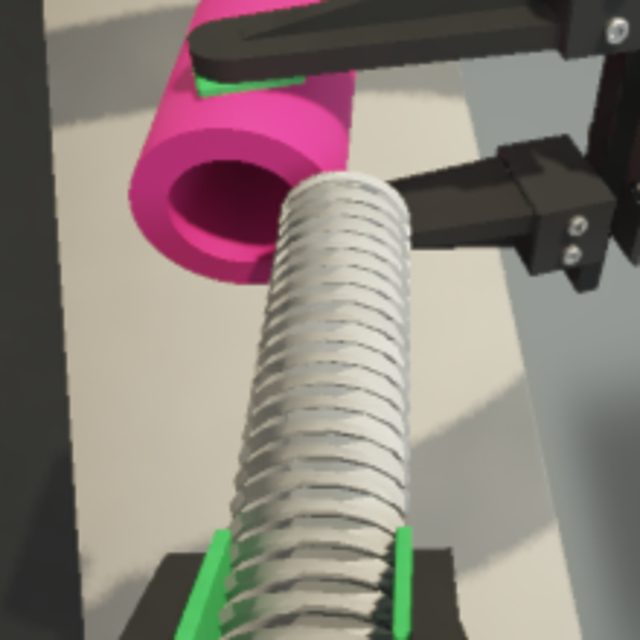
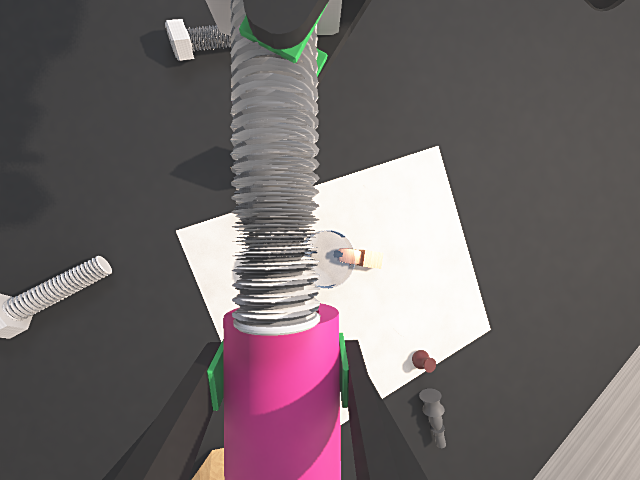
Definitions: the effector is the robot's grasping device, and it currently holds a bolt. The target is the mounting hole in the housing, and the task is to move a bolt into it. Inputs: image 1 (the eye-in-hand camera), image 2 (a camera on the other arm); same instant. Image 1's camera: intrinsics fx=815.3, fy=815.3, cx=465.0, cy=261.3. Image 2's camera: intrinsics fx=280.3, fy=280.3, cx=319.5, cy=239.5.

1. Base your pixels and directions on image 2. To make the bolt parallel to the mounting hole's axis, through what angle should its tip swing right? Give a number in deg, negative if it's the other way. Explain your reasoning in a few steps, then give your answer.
Tip at (277, 322)
50 mm back along its center line: (275, 103)
If it were straight, that would be at (275, 103)
The difference has a component of 0.0 px right
At about 4.41 px/mm, that's 0.0 / 4.41 = 0.0 mm
Its tail end leans asin(0.0 / 50) = 0° that way
Answer: 0

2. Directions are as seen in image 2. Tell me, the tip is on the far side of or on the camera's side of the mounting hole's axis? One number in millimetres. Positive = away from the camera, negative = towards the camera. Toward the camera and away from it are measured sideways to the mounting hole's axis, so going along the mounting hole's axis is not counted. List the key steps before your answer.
Image 2: tip at (277, 322), mounting hole at (282, 312)
Image 1: tip at (346, 218), mounting hole at (237, 213)
Let g be the gap along the axis, d the offset away from image 2's camera, and s the offset to the right in image 2
s ≈ -1.3 mm
In image 2 it looks -2.2 mm out along the axis: 0.97 g + 0.23 d = -2.2
In image 1 it looks 15.9 mm across the axis (right is positive): -0.91 d - 0.42 s = 15.9
Solving: g = 1.7 mm, d = -16.9 mm
Answer: -16.9

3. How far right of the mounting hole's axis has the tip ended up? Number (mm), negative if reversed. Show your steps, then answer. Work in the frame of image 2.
Tip at (277, 322), mounting hole at (282, 312)
Gap along the axis ≈ 1.7 mm
Pushed straight in, it lands at (277, 330)
Its miss has a component of 5.1 px left
Scale that way ≈ 3.93 px/mm
Offset = 5.1 / 3.93 = 1.3 mm
Answer: -1.3

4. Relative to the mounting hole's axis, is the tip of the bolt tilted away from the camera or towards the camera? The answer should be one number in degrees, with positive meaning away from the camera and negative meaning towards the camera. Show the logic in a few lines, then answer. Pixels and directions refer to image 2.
If it were straight, the bolt would be seen about 75° from end-on
It's seen about 75° from end-on
Its tail end leans 75 - 75 = 0°
Answer: 0
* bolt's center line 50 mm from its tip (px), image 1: (320, 518)
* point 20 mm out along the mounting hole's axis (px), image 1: (215, 309)
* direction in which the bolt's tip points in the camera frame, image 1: [-0.05, -0.70, 0.71]
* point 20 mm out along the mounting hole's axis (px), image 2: (281, 242)
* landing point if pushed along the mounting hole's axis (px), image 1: (347, 210)
